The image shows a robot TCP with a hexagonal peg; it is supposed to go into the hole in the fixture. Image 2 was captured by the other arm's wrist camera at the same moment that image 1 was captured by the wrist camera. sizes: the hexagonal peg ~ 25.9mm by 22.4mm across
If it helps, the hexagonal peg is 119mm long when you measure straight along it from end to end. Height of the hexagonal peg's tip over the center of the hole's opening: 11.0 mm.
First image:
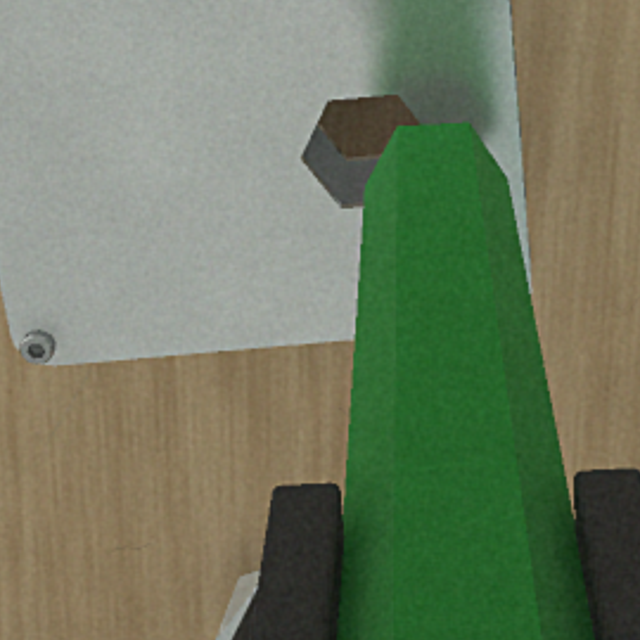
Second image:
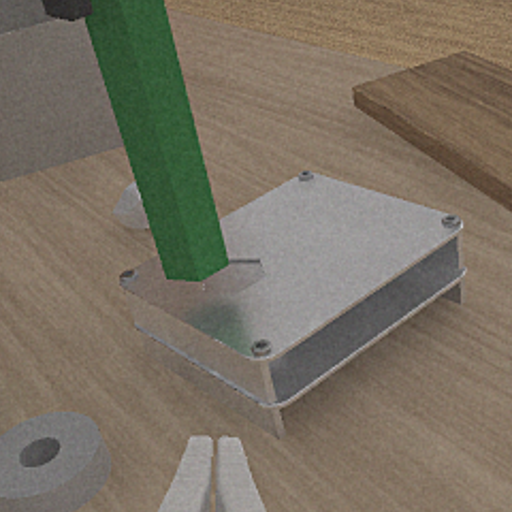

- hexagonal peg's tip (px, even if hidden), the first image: (436, 179)
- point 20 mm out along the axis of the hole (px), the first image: (365, 204)
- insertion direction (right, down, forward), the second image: [0.18, 0.75, 0.63]
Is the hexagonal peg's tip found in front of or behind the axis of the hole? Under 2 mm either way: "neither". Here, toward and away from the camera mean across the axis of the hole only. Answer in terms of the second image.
in front
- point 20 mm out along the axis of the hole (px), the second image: (220, 227)
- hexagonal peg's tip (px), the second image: (197, 264)
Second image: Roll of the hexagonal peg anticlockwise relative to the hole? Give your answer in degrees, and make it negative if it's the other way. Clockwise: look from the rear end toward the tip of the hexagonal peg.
-3
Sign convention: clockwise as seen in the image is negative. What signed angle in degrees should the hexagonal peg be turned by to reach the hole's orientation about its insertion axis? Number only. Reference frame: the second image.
3
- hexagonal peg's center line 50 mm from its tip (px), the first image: (445, 332)
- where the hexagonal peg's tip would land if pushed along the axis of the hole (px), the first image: (435, 151)
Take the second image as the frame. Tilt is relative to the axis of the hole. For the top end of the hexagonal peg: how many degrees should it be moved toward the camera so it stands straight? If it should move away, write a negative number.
-3°
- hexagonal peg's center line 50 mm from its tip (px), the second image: (159, 130)
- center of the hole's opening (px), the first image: (369, 152)
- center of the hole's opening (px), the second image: (232, 275)
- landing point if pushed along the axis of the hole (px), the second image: (204, 290)
